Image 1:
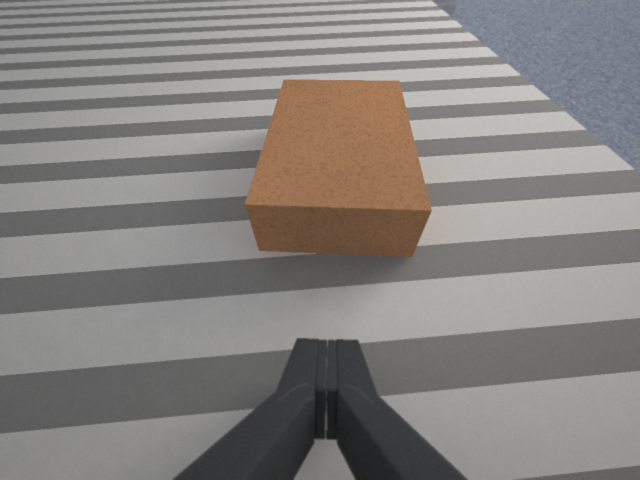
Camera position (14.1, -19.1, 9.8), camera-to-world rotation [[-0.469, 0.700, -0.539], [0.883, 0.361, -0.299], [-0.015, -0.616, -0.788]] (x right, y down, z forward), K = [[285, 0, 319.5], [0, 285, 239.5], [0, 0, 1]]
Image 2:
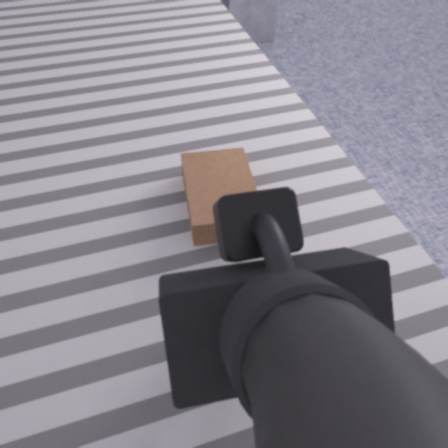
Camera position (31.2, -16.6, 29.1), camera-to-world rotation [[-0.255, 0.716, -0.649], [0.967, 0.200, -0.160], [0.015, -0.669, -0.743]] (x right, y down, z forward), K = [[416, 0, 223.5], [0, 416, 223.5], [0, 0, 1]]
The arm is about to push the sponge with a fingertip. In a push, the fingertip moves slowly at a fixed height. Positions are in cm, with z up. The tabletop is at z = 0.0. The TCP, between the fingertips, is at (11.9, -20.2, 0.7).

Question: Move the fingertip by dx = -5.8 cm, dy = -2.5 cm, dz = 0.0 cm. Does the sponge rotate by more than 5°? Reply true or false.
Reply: false

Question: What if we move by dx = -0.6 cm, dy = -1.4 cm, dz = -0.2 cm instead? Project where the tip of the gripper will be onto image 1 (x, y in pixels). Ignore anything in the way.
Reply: (298, 325)

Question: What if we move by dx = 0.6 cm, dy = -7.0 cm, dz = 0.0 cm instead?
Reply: (150, 281)

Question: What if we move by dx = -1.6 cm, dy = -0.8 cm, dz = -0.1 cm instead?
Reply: (328, 306)

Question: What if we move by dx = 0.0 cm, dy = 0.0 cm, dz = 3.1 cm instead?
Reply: (327, 319)
